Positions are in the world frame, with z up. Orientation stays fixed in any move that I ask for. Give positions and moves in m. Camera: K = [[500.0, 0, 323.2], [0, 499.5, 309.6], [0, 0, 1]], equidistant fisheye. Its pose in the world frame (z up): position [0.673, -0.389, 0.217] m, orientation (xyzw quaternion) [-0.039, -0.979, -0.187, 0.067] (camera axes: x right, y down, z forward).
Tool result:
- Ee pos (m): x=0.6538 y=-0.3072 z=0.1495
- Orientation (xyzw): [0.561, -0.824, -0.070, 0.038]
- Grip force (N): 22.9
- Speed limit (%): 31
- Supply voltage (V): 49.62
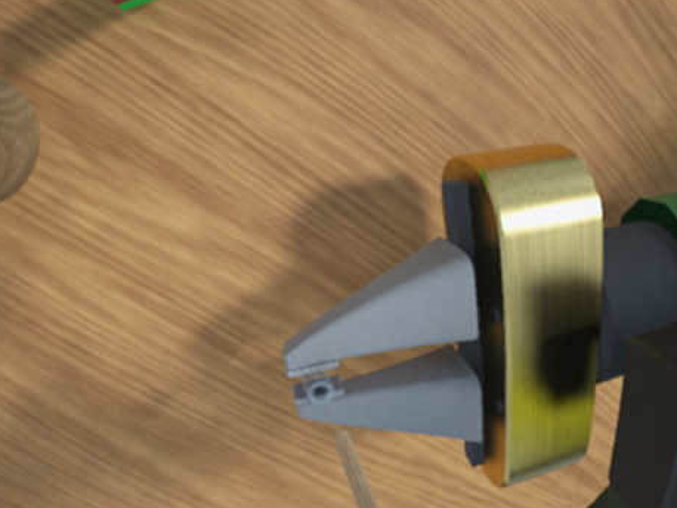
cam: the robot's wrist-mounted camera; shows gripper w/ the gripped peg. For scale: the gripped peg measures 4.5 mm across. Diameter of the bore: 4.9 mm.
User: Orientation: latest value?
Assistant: [0.561, -0.824, -0.070, 0.038]
